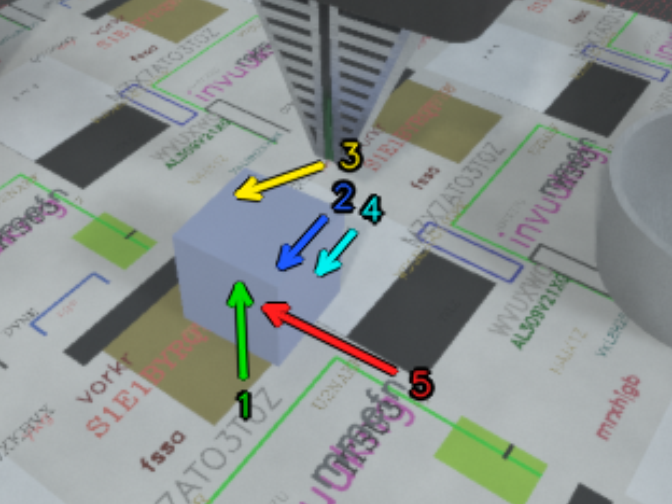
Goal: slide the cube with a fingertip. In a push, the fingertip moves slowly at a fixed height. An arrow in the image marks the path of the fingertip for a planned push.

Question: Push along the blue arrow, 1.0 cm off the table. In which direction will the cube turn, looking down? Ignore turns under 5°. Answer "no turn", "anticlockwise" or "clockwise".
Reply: no turn
